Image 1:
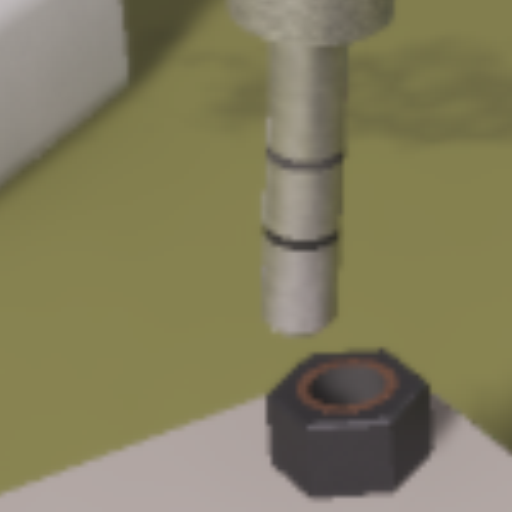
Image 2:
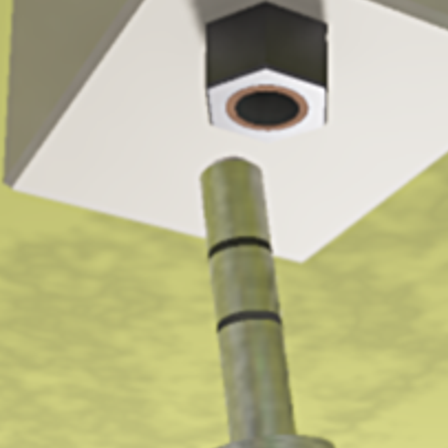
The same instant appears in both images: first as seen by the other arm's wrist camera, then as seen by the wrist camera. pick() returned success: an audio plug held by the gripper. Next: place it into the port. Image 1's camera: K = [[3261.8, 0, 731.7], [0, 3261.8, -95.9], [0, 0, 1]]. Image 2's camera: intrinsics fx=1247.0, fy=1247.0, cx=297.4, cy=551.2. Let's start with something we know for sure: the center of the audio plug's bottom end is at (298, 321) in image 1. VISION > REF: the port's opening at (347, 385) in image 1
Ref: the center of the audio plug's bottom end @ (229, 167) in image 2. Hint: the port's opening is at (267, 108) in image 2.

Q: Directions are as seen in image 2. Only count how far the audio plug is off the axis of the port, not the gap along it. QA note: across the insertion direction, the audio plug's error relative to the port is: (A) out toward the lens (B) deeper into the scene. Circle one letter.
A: B
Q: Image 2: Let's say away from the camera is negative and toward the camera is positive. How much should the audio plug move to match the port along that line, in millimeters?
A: +1.1 mm
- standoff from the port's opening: 5.9 mm
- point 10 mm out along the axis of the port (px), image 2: (266, 201)
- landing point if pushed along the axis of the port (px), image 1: (303, 382)
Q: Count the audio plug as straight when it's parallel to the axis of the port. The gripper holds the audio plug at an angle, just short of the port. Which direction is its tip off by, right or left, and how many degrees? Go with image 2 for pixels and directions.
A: Left, 7 degrees
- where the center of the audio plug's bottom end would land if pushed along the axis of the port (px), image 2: (230, 113)
